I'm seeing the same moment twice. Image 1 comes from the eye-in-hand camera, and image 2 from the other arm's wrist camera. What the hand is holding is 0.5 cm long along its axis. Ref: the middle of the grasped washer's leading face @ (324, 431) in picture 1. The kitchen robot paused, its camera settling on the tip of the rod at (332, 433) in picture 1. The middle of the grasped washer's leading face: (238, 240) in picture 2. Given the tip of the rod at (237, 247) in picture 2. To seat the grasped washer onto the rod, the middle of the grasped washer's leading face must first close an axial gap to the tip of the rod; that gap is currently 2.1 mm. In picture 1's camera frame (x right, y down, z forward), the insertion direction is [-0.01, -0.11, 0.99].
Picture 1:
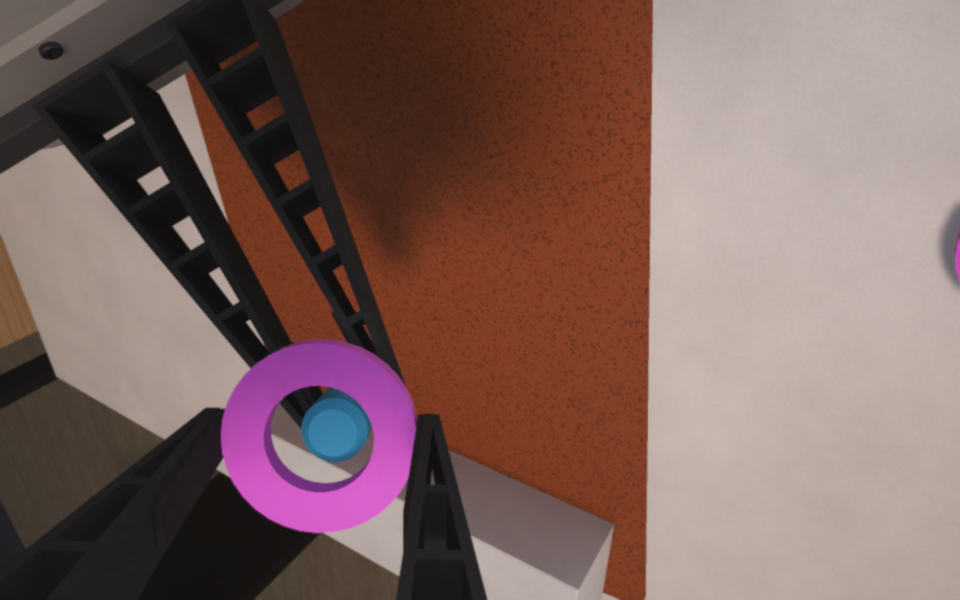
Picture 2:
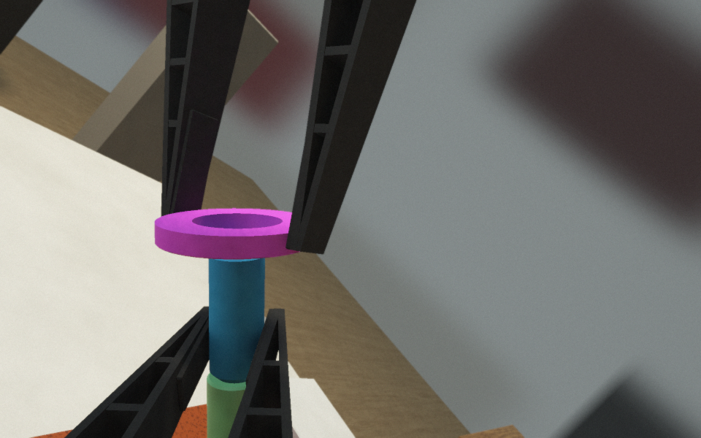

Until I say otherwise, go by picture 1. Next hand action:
It's lined up and straight, so slide it straight on.
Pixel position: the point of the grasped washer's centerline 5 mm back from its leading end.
(318, 439)
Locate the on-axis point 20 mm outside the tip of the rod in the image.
(309, 467)
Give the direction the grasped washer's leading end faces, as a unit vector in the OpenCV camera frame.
[-0.01, -0.11, 0.99]
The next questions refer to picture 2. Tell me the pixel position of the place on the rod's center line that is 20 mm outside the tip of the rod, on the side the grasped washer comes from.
(237, 167)
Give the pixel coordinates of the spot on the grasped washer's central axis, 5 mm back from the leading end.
(238, 220)
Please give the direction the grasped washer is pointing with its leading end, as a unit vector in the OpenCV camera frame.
[-0.04, 0.99, 0.17]
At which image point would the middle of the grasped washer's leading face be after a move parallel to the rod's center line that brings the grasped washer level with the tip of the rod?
(238, 248)
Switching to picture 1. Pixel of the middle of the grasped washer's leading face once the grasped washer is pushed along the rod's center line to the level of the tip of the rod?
(326, 428)
